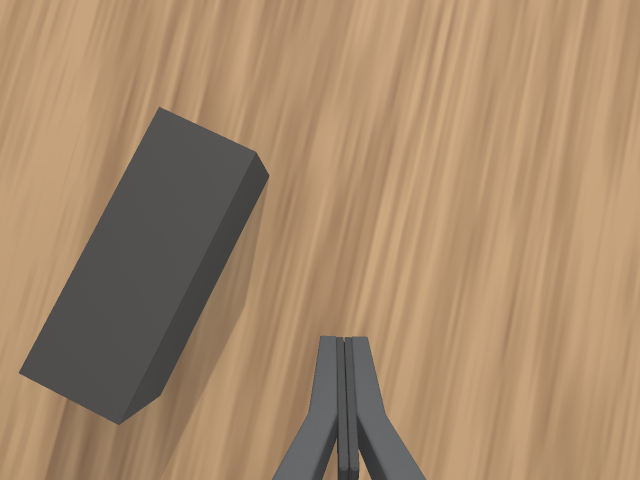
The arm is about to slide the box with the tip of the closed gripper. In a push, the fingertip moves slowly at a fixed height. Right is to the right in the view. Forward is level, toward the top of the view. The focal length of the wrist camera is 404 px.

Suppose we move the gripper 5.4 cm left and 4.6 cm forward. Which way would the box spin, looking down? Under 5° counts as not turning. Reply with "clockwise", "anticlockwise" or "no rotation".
anticlockwise

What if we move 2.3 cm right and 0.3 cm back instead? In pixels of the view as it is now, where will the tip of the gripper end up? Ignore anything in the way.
(431, 362)

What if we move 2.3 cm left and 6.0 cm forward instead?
(260, 131)
